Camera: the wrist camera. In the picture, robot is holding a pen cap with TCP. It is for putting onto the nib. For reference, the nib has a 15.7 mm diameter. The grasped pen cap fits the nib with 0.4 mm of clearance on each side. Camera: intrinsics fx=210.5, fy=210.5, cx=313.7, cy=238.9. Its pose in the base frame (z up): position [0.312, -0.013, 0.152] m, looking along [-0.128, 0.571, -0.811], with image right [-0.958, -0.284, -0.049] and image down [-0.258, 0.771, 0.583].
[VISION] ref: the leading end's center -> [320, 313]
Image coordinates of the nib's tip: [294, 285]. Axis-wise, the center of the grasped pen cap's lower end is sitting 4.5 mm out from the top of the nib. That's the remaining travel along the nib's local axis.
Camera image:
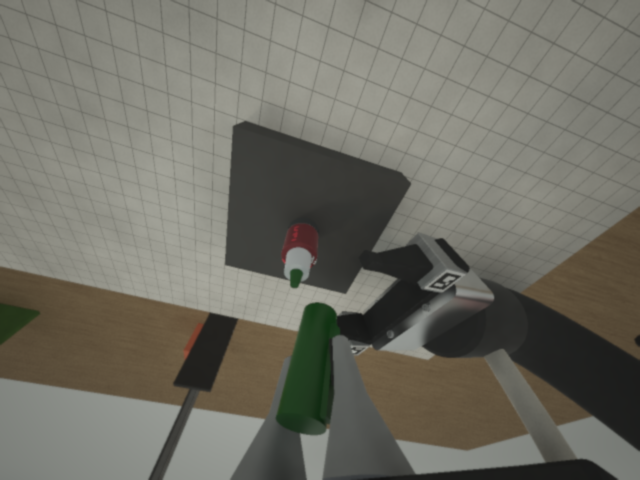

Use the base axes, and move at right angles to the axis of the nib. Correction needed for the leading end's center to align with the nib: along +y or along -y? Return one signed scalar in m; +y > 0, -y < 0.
-0.0125
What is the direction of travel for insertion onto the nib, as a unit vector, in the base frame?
[0.00, 0.00, -1.00]
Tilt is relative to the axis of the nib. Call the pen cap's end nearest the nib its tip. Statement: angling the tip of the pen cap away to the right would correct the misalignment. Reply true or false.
false
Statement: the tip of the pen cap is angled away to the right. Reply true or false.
true
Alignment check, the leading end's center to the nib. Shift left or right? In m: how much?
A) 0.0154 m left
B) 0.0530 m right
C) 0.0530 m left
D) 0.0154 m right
A
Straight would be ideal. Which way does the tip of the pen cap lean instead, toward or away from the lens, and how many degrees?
Away from the lens, 3°
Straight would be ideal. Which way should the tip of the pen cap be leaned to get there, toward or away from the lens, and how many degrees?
Toward the lens, 3°
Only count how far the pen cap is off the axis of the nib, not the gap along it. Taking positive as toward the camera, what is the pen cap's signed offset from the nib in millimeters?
-16.1 mm
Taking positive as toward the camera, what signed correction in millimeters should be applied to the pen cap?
+16.1 mm
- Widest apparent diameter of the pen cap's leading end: 34 px
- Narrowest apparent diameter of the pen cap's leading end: 22 px
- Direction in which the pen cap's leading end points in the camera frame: [0.17, -0.53, 0.83]
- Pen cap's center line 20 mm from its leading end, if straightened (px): [319, 349]
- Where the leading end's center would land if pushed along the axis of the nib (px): [320, 306]
